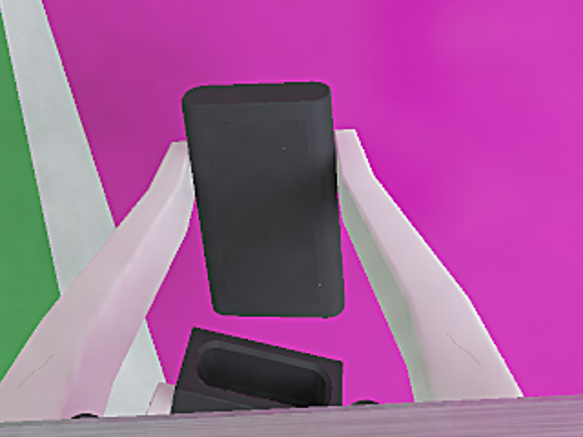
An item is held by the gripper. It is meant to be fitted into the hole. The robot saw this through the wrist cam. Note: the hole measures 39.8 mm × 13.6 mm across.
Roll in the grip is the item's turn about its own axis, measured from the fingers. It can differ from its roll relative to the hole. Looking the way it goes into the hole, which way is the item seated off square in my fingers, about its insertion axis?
Clockwise
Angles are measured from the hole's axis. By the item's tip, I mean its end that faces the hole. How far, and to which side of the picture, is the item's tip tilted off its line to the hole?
15° to the right
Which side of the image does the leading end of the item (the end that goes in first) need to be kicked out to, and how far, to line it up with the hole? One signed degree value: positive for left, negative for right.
15°
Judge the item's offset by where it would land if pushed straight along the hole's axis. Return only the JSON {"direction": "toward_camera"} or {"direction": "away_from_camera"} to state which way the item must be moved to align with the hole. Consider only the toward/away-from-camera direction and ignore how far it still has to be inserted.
{"direction": "toward_camera"}
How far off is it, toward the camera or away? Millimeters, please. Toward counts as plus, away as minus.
-4.0 mm
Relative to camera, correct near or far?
Near
